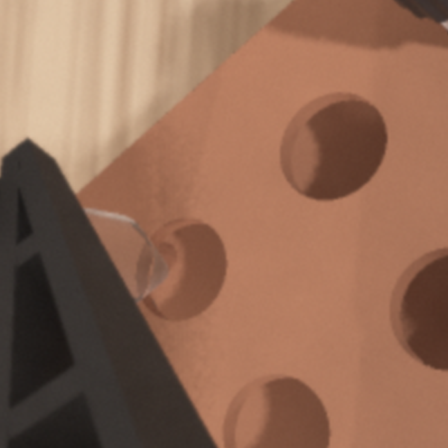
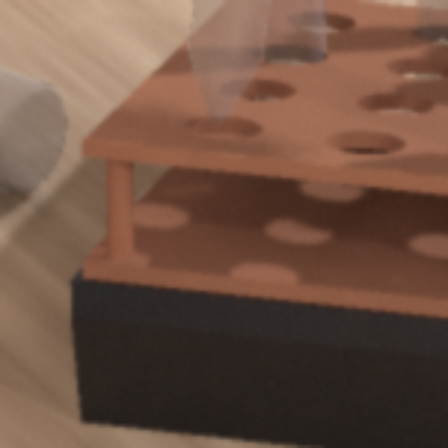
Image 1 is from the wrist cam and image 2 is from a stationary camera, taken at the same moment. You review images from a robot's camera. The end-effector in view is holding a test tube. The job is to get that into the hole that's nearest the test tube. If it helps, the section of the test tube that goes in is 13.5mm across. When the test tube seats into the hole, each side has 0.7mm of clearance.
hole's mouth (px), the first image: (180, 269)
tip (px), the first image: (158, 271)
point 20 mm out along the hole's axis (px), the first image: (97, 236)
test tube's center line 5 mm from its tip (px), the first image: (139, 268)
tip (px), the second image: (217, 116)
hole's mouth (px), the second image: (222, 127)
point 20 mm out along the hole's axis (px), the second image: (223, 21)
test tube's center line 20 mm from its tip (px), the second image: (230, 14)
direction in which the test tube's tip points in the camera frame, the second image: [-0.18, 0.86, 0.48]
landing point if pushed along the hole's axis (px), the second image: (217, 130)
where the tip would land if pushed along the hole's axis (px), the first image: (168, 275)
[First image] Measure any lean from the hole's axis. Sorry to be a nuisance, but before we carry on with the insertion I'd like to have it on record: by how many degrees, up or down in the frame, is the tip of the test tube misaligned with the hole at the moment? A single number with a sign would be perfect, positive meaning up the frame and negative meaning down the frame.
+7°
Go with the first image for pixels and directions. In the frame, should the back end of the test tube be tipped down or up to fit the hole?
up
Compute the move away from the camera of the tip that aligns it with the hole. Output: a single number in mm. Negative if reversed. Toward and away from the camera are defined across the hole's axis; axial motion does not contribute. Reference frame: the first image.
-1.5
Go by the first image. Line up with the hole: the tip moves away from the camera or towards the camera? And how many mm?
towards, 1.5 mm
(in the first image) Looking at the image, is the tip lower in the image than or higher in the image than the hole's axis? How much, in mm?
lower, 1.4 mm
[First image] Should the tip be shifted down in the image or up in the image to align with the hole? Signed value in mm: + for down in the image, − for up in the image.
-1.4
